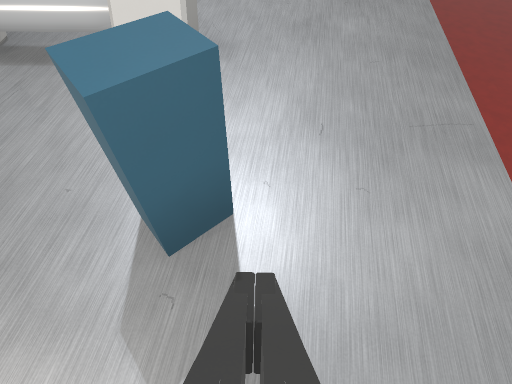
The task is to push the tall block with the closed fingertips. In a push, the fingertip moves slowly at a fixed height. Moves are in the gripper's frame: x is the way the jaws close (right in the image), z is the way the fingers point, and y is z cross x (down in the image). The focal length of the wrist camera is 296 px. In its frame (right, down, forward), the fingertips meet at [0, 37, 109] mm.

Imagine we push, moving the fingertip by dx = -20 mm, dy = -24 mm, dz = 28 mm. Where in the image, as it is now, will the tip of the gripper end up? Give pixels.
[212, 207]

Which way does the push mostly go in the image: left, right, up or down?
up

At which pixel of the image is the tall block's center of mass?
[168, 156]

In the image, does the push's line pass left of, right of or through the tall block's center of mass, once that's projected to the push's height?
Right of it

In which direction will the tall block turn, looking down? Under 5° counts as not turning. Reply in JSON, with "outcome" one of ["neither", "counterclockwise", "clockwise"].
{"outcome": "counterclockwise"}
